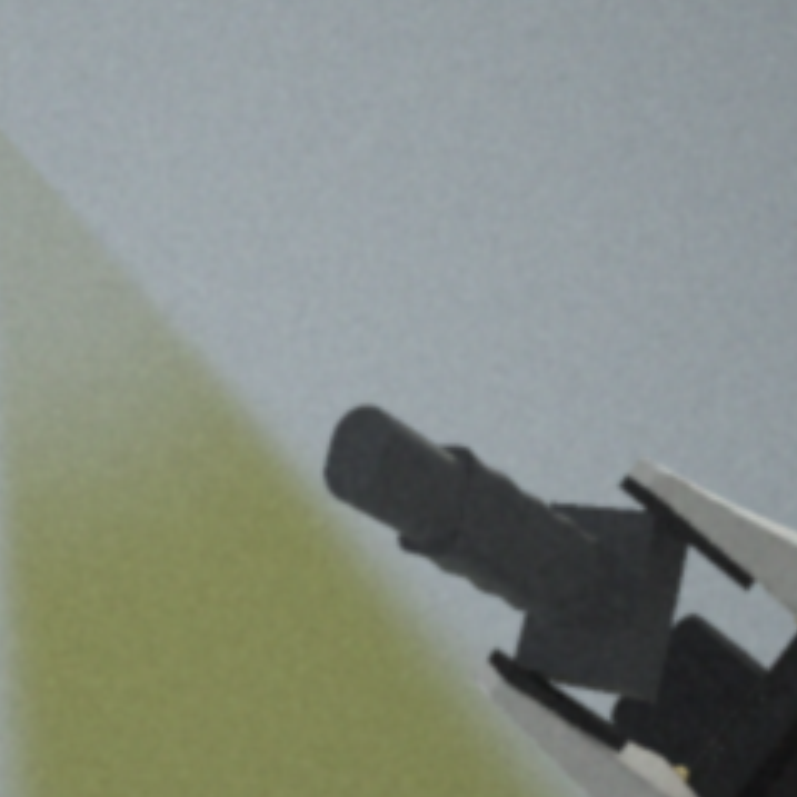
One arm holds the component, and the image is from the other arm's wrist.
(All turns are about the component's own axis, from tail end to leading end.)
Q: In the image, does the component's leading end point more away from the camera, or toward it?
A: Toward
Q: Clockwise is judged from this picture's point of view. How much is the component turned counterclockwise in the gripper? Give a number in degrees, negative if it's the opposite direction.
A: 29
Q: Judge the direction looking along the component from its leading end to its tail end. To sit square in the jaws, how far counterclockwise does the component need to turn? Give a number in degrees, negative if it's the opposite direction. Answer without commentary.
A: -29
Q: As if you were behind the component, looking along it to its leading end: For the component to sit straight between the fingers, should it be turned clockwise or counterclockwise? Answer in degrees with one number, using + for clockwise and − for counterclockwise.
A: -29
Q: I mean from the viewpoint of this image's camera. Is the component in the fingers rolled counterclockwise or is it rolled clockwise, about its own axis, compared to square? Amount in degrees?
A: Counterclockwise, 29 degrees
